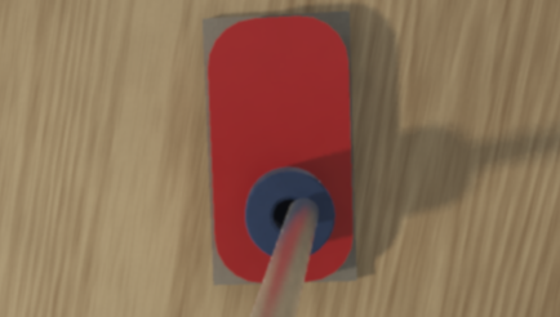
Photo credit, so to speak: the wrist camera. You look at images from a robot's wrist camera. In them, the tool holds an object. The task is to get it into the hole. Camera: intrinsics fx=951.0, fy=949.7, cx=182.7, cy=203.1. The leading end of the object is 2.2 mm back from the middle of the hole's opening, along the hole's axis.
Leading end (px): (303, 212)
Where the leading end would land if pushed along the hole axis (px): (303, 211)
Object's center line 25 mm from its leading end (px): (294, 243)
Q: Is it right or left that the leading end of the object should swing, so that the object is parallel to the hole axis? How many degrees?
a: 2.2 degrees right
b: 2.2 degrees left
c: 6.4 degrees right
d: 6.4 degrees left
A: d
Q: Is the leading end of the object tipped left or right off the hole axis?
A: Right
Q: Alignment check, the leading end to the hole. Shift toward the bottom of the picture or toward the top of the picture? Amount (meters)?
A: 0.0010 m down
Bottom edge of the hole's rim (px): (289, 232)
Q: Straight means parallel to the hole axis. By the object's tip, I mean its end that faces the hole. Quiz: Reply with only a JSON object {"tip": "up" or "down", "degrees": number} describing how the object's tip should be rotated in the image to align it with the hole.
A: {"tip": "down", "degrees": 7.6}
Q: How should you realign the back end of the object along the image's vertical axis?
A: Tilt it up
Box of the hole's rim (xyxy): [273, 199, 306, 232]
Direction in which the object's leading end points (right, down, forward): [0.19, -0.23, 0.95]
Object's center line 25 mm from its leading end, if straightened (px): (309, 227)
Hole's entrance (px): (290, 216)
